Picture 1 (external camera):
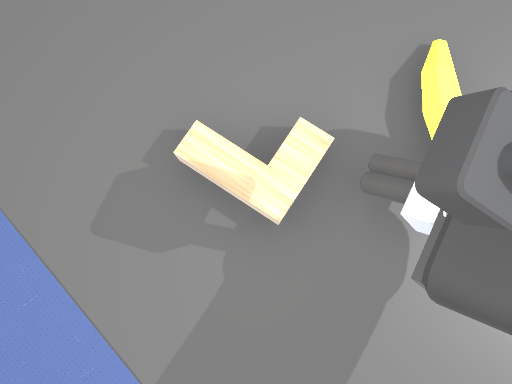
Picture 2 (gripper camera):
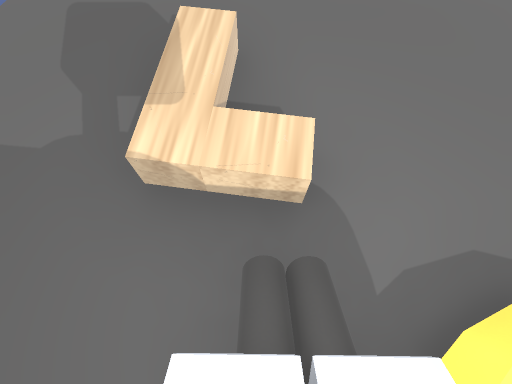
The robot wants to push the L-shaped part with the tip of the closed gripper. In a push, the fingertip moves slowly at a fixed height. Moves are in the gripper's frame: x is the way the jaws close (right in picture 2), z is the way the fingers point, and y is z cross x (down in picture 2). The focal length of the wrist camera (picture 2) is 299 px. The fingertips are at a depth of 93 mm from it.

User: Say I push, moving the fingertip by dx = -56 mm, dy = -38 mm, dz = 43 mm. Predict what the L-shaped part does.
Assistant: It slides, and turns clockwise by about 20° (seen from above).
